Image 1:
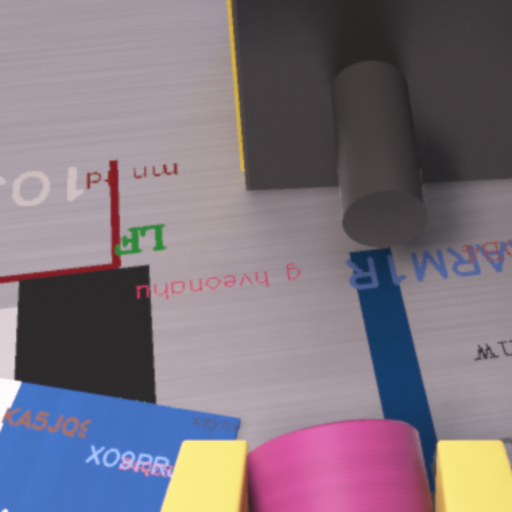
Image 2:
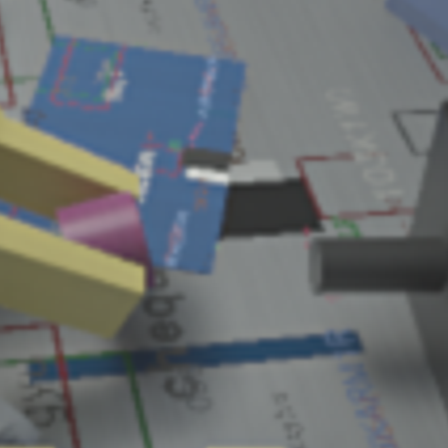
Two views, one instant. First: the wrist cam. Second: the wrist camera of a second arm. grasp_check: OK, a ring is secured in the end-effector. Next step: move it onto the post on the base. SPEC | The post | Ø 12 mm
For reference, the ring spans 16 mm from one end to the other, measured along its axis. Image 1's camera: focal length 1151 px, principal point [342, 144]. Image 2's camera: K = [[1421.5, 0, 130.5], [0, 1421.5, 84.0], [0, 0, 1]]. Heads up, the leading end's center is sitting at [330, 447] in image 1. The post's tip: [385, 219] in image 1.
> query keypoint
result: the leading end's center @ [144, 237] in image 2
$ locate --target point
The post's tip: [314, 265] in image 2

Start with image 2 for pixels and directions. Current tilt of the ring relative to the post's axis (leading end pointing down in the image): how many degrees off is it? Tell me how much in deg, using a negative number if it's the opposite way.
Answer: -15

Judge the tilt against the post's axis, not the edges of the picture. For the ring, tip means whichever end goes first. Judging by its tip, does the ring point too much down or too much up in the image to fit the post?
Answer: up
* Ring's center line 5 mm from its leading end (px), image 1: [337, 490]
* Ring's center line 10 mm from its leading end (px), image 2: [98, 250]
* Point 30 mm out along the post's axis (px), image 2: [171, 267]

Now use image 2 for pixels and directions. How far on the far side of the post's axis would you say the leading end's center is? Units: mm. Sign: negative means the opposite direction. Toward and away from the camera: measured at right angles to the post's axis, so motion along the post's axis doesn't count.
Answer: 7

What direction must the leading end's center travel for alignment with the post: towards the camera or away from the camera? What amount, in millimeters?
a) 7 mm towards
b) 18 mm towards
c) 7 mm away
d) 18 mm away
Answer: a
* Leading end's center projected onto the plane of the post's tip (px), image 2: [305, 235]

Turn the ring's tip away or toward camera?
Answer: away

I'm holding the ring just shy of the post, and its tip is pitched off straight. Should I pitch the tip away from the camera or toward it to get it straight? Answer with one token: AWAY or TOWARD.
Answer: AWAY

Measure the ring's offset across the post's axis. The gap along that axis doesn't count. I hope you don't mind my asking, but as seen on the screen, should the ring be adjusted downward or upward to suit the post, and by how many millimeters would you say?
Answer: Downward, 6 mm
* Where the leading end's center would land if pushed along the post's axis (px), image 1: [316, 224]
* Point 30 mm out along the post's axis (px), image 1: [407, 407]
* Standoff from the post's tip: 35 mm
